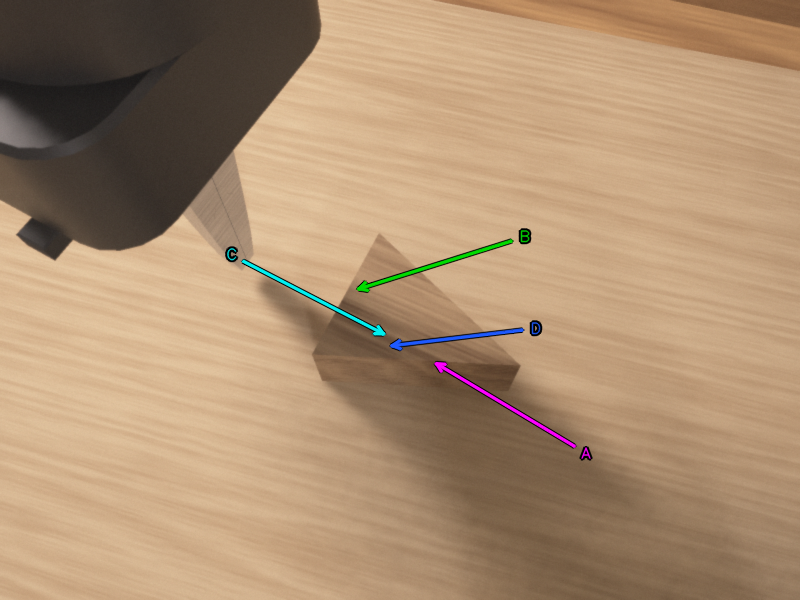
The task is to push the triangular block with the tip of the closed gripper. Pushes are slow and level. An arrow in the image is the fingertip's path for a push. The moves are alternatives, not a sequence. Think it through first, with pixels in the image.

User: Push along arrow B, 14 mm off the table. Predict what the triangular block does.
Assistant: Center of mass: (403, 331)
Path: (511, 241) to (358, 288)
Looking along the push, its line passes 21 mm right of the center of mass.
Pushing on the right turns it counterclockwise.
Answer: It slides, and turns counterclockwise by about 40° (seen from above).

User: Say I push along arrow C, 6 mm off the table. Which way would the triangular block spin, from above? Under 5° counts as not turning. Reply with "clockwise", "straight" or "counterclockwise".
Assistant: Center of mass: (403, 331)
Path: (243, 261) to (383, 333)
Looking along the push, its line passes 1 mm right of the center of mass.
That leaves almost no lever to turn it.
Answer: straight
